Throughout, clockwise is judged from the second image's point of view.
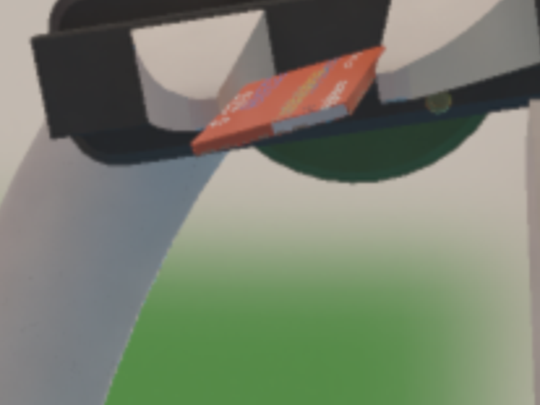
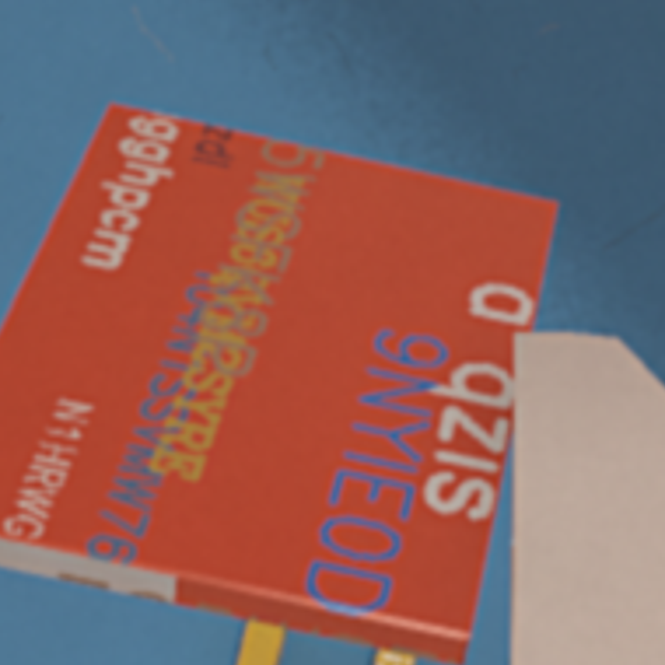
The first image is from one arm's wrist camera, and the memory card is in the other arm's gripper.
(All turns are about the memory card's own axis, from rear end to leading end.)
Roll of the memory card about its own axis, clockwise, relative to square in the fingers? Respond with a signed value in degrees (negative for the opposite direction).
9
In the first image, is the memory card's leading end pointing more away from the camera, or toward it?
Toward
